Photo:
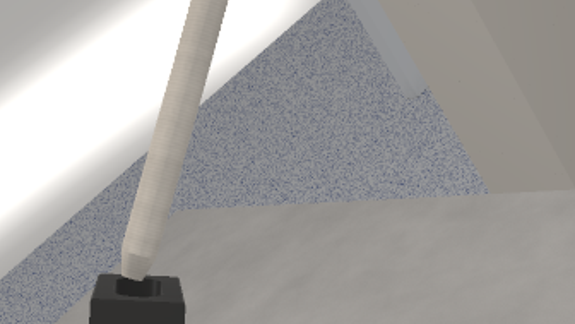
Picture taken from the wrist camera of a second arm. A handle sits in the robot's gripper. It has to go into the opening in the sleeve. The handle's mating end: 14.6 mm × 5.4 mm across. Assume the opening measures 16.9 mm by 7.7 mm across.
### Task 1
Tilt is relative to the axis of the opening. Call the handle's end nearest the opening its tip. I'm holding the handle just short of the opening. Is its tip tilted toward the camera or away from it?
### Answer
Toward the camera.
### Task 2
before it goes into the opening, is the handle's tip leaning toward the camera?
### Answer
yes
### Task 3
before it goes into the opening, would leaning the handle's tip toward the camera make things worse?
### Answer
yes
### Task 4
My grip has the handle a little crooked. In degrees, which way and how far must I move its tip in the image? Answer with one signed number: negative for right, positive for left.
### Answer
-13°
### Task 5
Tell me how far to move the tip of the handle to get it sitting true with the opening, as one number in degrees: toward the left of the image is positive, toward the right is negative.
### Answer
-13°
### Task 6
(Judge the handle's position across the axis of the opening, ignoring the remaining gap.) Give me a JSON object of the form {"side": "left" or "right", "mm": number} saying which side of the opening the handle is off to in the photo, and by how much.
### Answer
{"side": "left", "mm": 1.1}
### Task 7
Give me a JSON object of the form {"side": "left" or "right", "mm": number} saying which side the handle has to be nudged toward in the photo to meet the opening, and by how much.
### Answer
{"side": "right", "mm": 1.1}
